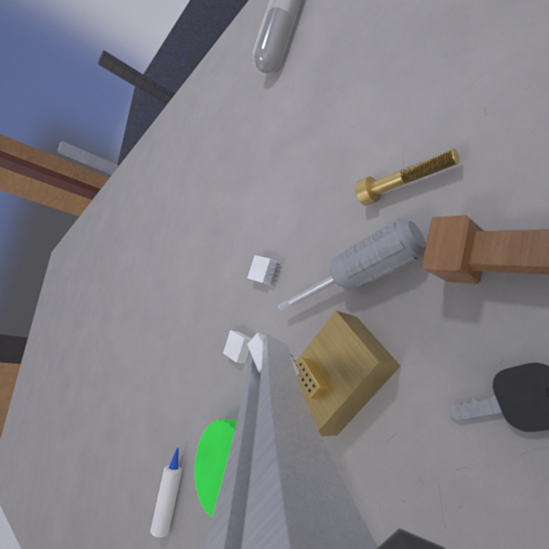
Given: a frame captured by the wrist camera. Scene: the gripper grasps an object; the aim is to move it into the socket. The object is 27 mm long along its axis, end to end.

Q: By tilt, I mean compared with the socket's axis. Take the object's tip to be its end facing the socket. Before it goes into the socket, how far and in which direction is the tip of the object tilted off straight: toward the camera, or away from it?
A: 2° away from the camera
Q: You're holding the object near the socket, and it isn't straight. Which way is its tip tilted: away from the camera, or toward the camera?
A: away
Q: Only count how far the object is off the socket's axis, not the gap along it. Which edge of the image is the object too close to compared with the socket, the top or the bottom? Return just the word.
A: top
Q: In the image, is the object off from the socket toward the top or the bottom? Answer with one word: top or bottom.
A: top
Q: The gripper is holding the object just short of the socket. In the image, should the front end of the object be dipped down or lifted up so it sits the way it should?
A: up
